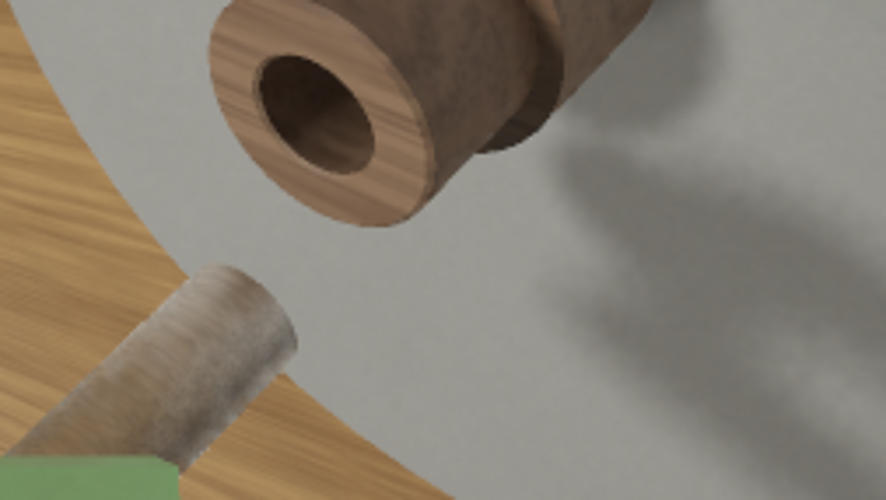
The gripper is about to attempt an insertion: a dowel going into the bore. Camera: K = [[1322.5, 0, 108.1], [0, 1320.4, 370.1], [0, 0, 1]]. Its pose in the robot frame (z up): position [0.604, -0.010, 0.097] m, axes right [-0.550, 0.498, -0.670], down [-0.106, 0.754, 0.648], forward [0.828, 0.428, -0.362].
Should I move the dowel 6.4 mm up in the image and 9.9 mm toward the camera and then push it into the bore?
Yes. It's already straight, so go ahead.
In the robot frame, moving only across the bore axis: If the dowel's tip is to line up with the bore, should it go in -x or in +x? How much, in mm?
-x, 5.8 mm
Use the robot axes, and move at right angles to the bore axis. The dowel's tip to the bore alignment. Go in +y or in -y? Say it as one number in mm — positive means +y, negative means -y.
-10.3
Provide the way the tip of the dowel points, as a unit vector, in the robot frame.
[0.02, 0.01, -1.00]
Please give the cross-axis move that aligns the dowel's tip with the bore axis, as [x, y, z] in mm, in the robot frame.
[-5.8, -10.3, 0.0]
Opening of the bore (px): x=312, y=119
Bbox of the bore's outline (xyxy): [256, 57, 371, 177]
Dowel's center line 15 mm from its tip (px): x=104, y=454
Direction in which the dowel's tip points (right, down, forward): [0.66, -0.64, 0.38]
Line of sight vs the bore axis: 55°
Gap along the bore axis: 8.7 mm
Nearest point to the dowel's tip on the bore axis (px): x=229, y=197
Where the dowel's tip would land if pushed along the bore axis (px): x=319, y=240
